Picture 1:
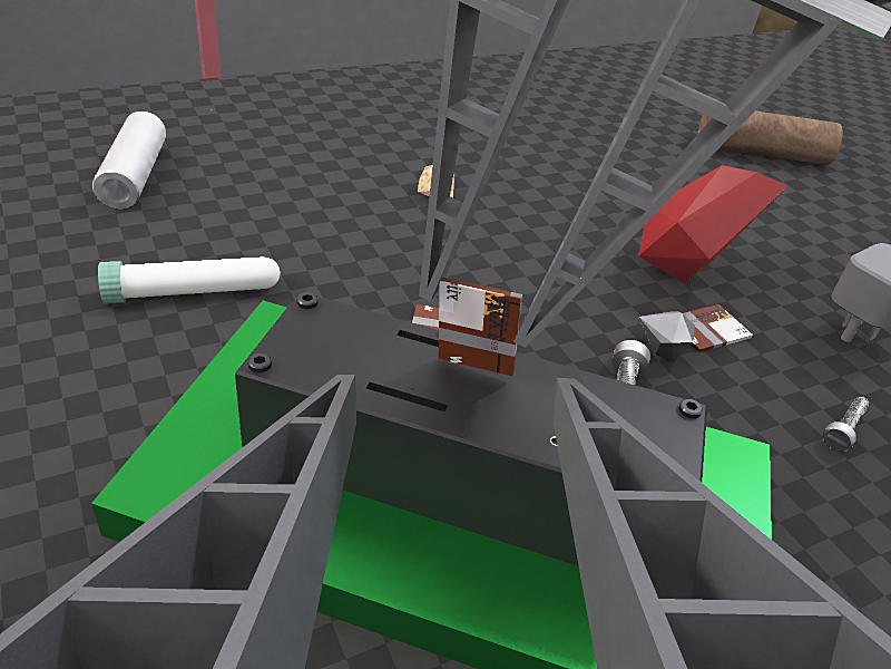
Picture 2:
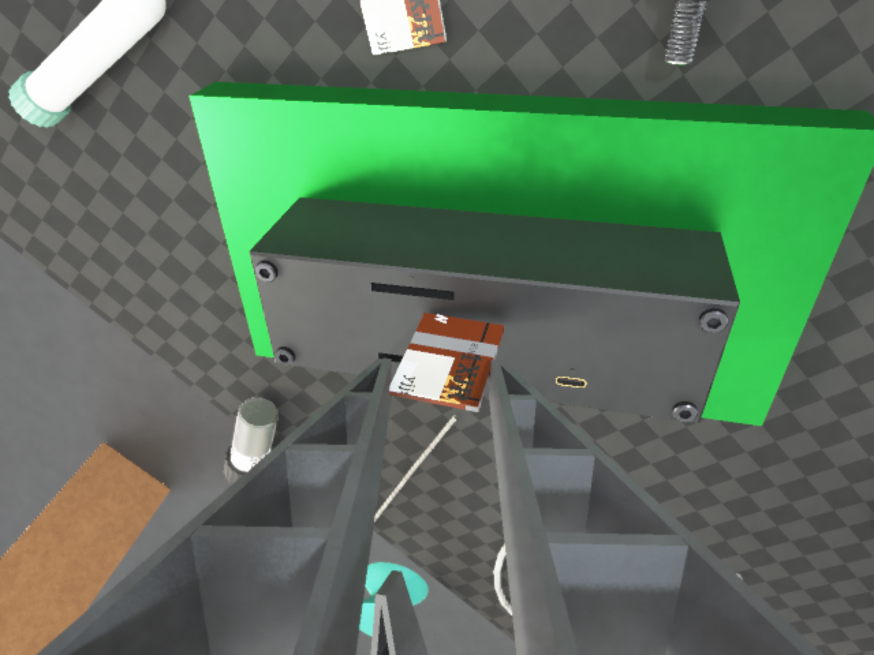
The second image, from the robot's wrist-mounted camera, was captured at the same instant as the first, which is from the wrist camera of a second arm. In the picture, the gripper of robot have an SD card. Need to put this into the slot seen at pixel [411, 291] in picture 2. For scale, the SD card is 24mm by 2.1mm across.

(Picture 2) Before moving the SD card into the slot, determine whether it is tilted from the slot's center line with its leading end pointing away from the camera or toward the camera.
Toward

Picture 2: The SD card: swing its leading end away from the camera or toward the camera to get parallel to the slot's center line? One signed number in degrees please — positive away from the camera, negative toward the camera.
6

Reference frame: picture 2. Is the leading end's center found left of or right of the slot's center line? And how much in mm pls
17.4 mm right

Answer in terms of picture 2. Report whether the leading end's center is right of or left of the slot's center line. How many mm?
17.4 mm right

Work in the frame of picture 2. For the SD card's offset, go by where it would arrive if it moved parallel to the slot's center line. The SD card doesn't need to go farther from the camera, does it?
No, it doesn't.
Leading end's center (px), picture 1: (475, 365)
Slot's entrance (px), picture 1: (434, 342)
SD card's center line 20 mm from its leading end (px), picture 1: (478, 318)
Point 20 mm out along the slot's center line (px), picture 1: (440, 293)
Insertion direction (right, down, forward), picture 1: [-0.10, 0.76, 0.64]
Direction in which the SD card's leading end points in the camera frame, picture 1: [-0.02, 0.72, 0.69]
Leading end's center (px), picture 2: (463, 321)
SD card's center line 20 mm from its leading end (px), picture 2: (445, 368)
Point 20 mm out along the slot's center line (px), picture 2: (392, 332)
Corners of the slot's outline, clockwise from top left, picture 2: (370, 282), (453, 291), (453, 300), (371, 291)
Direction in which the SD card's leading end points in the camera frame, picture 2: [0.29, -0.65, 0.71]
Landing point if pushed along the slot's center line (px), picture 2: (465, 317)
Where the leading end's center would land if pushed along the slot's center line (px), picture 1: (475, 370)
